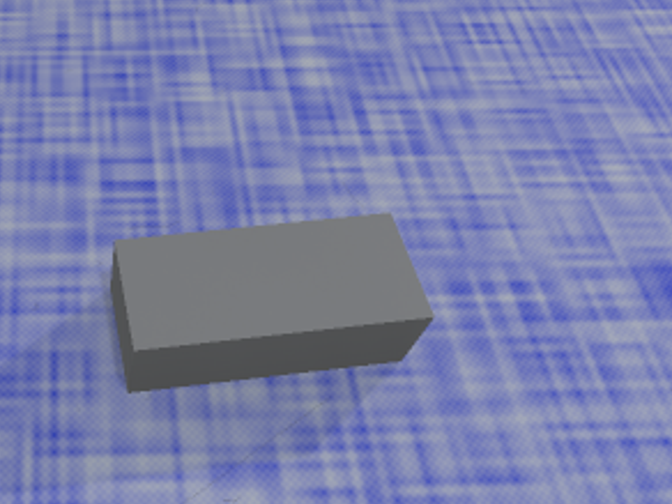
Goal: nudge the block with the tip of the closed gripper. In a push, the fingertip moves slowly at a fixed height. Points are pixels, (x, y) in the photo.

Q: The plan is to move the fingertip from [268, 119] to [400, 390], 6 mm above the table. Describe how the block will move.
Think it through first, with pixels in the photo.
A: In the photo, it goes mostly down.
The center of mass is at [260, 301]. Projected to the push's height, it's at [257, 308].
The push's line passes right of the center of mass.
Pushing down, right of the center of mass, turns it clockwise.
Answer: It slides, and turns clockwise by about 55° (seen from above).
